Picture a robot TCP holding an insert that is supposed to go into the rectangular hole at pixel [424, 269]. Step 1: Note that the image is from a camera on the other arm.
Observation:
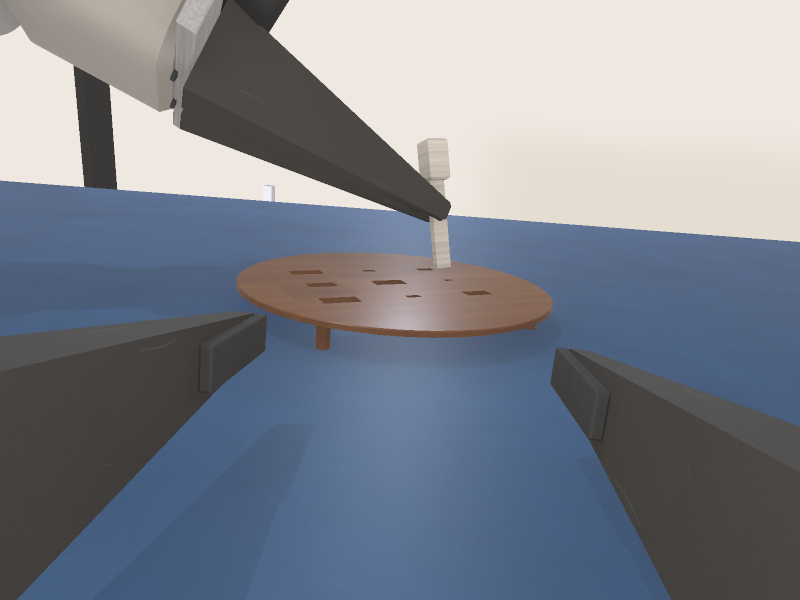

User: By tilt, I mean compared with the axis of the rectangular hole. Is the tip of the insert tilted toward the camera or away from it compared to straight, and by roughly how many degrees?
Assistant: Toward the camera, 7.9°
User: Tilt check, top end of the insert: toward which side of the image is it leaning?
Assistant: Left
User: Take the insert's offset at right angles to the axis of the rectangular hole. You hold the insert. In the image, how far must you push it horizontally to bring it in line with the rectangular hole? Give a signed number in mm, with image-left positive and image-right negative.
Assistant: +8.6 mm
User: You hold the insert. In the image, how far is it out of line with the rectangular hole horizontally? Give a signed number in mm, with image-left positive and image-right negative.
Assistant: -8.6 mm
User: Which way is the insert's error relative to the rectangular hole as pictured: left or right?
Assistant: Right
